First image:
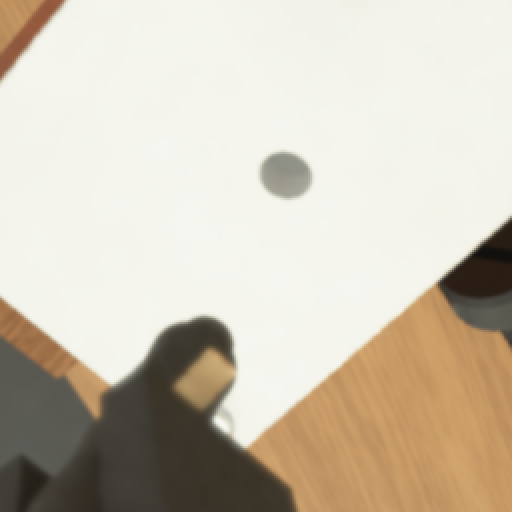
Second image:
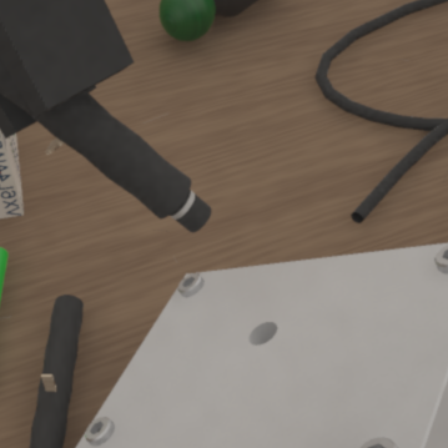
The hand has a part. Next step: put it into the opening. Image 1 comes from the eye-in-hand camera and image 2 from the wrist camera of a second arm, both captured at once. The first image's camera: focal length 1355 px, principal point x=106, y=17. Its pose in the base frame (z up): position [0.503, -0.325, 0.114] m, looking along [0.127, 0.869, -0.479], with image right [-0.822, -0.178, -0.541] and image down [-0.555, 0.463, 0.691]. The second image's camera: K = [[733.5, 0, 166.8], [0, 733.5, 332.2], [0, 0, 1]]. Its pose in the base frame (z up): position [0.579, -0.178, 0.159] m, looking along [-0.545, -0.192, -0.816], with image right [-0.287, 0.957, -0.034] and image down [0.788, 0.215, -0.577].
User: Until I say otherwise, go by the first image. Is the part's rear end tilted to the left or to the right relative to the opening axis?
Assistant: left

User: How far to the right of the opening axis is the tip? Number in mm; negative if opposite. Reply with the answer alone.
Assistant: -2.4

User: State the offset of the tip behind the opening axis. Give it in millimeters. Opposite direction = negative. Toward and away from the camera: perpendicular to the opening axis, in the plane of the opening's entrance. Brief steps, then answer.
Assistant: The first image: tip at x=207, y=341, opening at x=285, y=175
The second image: tip at x=200, y=219, opening at x=263, y=333
Let g be the gap along the axis, d the offset away from the first image's camera, and s the offset to the right in the first image
s ≈ -2.4 mm
In the first image it looks 17.3 mm out along the axis: 0.5 g + 0.87 d + 0.01 s = 17.3
In the second image it looks 21.6 mm out along the axis: 0.82 g - 0.23 d + 0.53 s = 21.6
Solving: g = 28.8 mm, d = 3.3 mm
Answer: 3.3

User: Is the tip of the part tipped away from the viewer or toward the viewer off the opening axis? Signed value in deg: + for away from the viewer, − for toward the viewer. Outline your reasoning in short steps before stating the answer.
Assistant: If it were straight, the part would be seen about 37° from end-on
It's seen about 23° from end-on
Its rear end leans 37 - 23 = 14° toward the viewer, so its tip points away from the viewer
Answer: 14
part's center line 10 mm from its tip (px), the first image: x=183, y=380
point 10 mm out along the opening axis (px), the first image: x=271, y=220
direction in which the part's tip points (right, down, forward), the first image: [0.28, -0.11, 0.95]
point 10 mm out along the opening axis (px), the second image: x=238, y=297
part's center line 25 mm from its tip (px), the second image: x=83, y=124
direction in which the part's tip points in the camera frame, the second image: [0.73, 0.51, 0.45]
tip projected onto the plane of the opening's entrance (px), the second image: x=278, y=336
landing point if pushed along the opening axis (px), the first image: x=257, y=193
